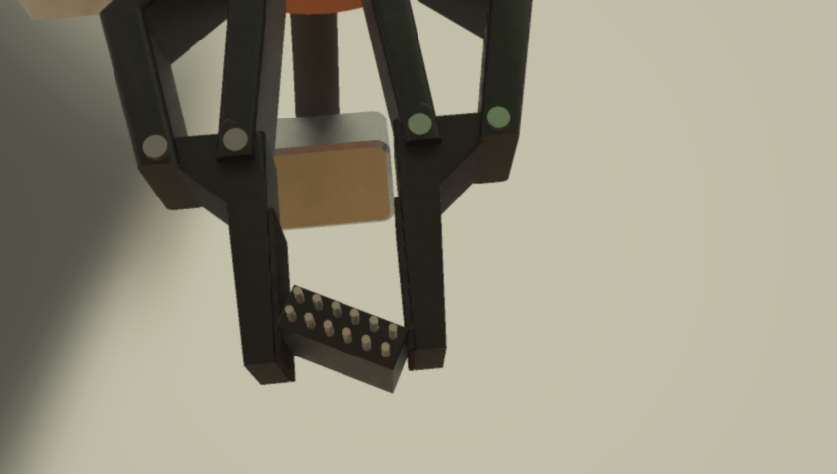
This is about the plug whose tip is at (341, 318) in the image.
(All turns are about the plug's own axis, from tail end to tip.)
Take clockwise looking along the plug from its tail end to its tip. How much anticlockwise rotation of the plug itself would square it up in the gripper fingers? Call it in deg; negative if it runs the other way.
-26
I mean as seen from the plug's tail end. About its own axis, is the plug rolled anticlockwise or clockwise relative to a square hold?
Anticlockwise
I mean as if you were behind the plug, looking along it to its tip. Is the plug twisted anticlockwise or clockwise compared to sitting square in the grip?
Anticlockwise
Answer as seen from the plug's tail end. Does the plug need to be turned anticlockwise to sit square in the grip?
No
